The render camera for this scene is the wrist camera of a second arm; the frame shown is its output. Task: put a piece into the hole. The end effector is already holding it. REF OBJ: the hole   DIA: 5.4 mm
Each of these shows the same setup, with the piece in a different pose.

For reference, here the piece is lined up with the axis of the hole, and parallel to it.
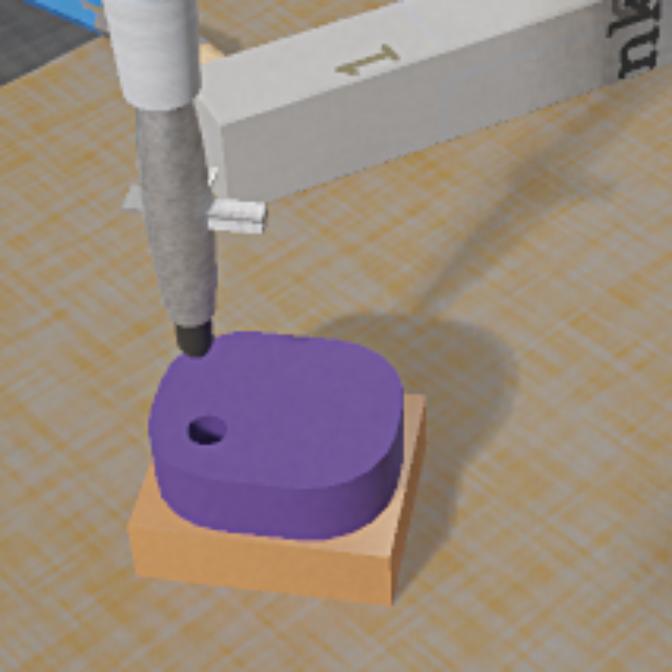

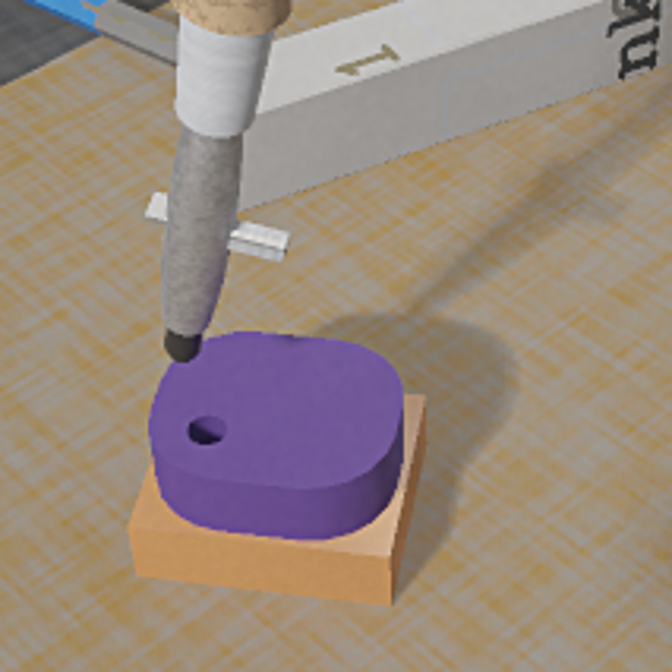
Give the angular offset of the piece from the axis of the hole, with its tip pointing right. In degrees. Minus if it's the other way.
-11
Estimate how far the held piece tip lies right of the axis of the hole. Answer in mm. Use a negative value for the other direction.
-2.0
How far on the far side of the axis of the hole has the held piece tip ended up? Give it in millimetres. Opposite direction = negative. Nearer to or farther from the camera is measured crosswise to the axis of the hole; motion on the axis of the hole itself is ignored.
-0.8

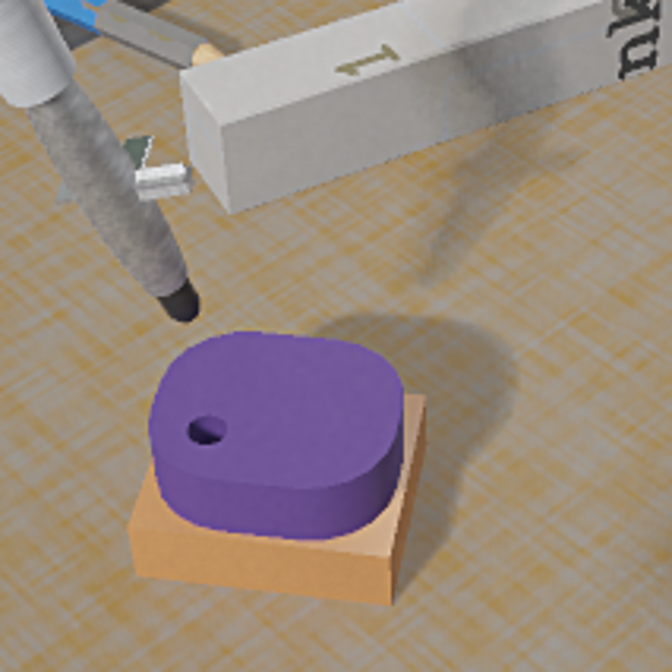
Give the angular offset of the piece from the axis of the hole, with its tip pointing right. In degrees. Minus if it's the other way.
19
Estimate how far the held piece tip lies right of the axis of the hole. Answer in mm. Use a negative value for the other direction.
-0.4
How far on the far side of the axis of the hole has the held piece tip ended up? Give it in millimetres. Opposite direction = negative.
3.8

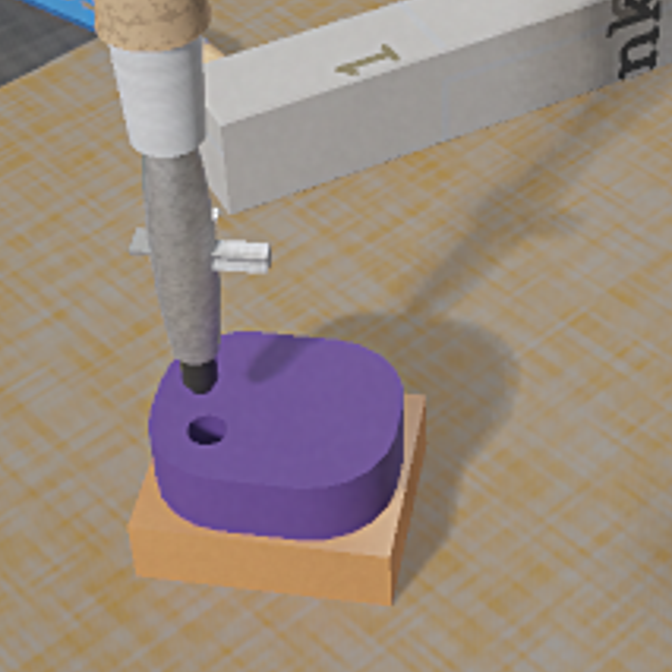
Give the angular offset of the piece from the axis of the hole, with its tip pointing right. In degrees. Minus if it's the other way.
0
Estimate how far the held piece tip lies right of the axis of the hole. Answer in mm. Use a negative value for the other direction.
0.0
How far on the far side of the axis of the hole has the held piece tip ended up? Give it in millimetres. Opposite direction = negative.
0.3

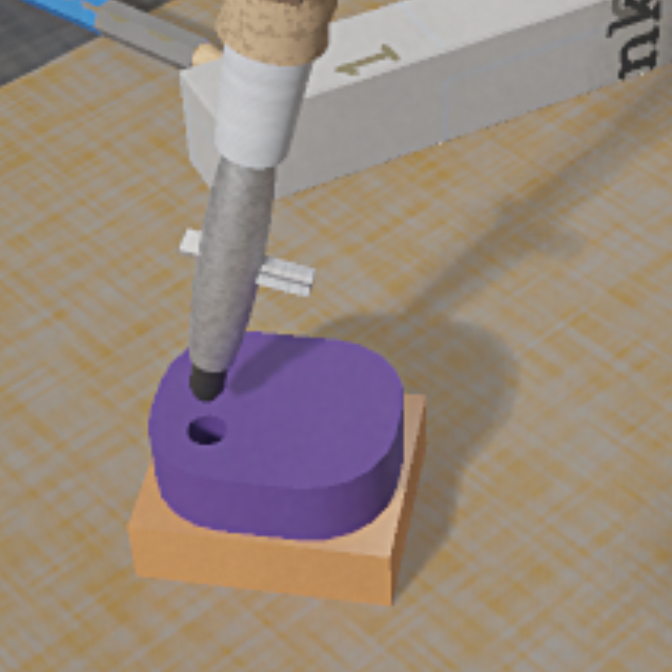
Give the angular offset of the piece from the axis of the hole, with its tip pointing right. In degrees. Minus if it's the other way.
-13
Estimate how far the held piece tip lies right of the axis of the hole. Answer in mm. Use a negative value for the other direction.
0.3
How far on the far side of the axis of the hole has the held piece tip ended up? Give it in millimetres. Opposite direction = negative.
2.2

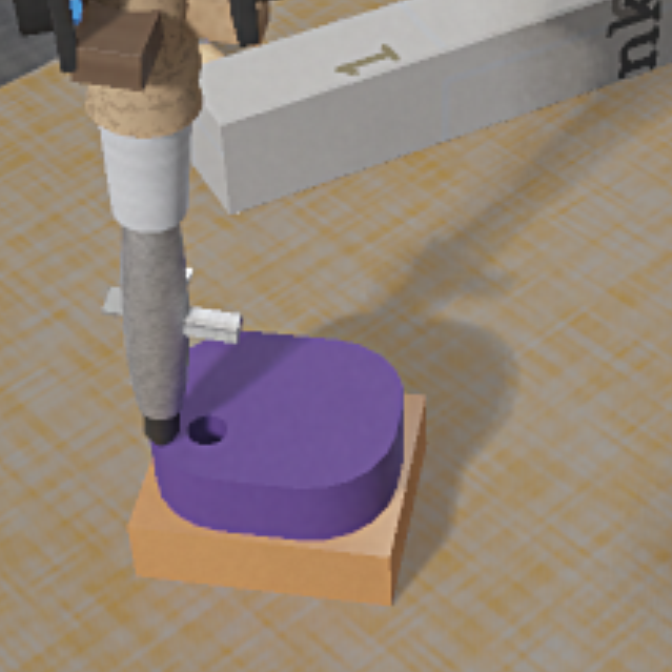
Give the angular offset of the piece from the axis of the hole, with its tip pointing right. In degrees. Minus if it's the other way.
-4
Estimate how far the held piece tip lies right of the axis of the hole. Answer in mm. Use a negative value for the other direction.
-6.0
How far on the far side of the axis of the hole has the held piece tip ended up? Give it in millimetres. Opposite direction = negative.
-0.3

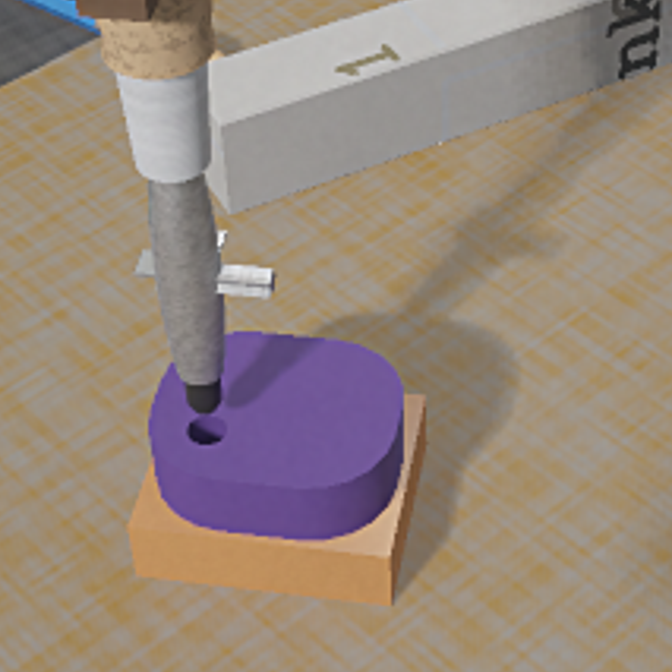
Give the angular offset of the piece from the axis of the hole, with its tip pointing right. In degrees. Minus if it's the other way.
0
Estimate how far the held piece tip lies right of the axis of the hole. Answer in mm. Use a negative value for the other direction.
0.2
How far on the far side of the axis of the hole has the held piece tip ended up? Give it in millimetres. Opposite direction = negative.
0.2

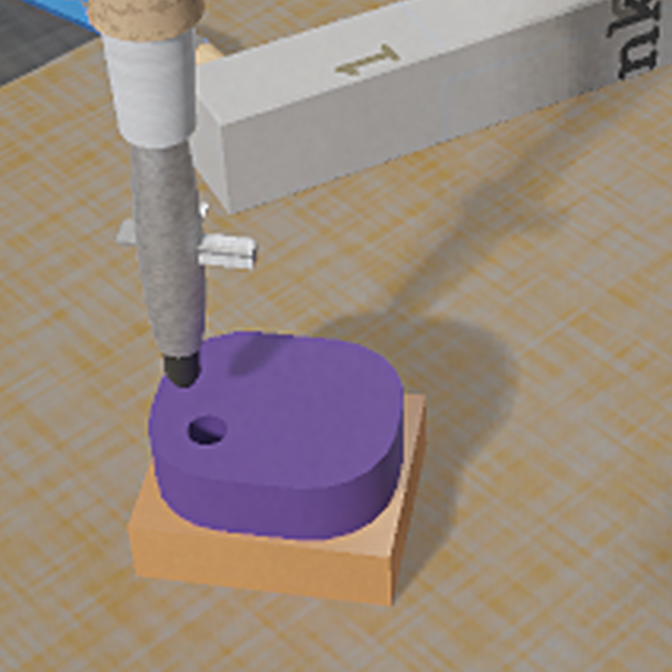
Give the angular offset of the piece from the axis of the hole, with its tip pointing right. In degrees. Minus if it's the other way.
-2
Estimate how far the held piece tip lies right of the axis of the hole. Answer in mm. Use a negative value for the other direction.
-2.1
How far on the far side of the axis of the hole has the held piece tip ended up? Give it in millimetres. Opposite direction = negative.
2.1
